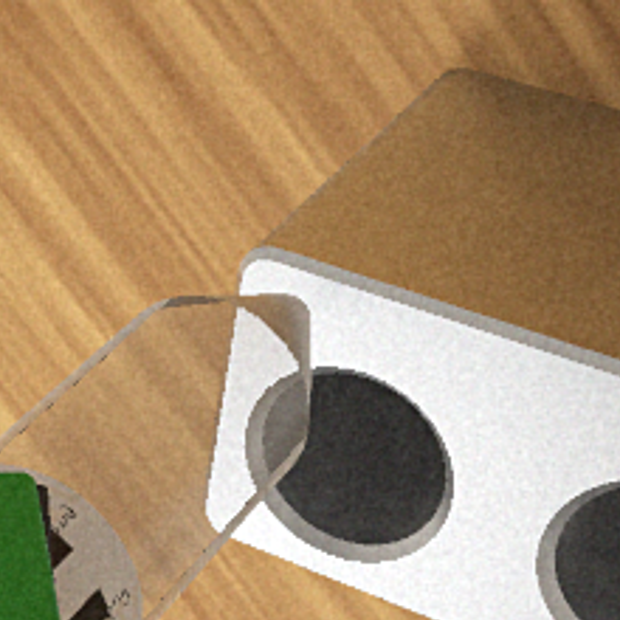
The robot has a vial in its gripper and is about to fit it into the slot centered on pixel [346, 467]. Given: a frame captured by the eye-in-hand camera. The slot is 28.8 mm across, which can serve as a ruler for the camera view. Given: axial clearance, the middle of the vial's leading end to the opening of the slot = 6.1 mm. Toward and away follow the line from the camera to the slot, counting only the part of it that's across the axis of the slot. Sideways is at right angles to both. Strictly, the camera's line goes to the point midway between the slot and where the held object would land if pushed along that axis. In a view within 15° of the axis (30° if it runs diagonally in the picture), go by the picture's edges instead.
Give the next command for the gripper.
Tilt the vial's tail end 2° farther from the camera, pivoting on its tip. Move the vial 20 mm right and 17 mm farther from the camera. Then push it straight in.
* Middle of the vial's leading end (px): (288, 317)
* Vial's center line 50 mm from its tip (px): (115, 490)
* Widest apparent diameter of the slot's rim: 196 px
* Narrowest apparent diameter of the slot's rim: 157 px
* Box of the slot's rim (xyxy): [256, 379, 440, 551]
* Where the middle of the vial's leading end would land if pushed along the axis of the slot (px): (307, 298)
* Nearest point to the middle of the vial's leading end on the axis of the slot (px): (328, 488)
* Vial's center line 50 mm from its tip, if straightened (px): (107, 498)
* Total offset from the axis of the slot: 27 mm
